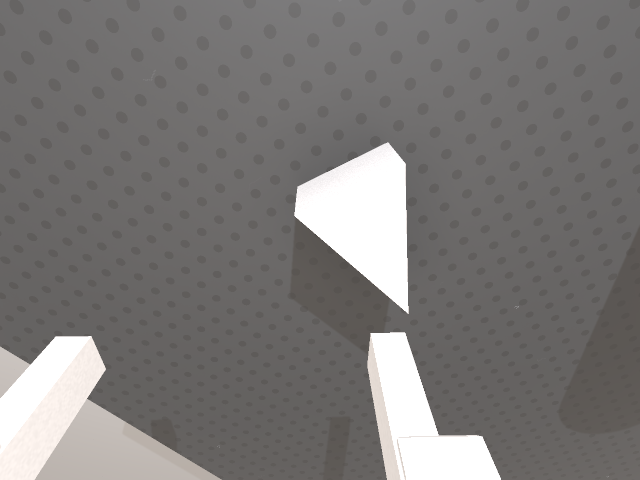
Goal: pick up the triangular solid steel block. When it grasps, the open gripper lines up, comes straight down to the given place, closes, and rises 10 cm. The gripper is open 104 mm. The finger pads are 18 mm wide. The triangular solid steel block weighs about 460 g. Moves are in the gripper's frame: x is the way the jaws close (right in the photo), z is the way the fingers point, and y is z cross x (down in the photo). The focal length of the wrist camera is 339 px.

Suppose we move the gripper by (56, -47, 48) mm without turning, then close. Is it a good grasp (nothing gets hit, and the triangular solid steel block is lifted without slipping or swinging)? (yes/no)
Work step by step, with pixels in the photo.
Open fingertips: (253, 190) and (485, 189)
Their height above the table: 19 mm
Way in: clear.
The fingers overlap it by 15 mm from their tips.
Width at the pads: 45 mm
Once gripped, the pads press on it head-on.
Weight: about 460 g
Center of mass: (365, 220), 17 mm horizontally from the middle of where it's gripped
The pads can hold that.
Answer: yes

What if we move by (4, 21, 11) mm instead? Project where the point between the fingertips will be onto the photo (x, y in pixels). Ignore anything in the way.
(254, 364)

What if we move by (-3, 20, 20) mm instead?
(242, 348)

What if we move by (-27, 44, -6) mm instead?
(181, 435)

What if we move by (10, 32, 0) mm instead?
(267, 402)

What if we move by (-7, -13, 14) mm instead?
(220, 301)

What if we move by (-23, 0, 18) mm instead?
(191, 318)

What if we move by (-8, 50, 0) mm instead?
(230, 428)

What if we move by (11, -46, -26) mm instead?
(237, 301)
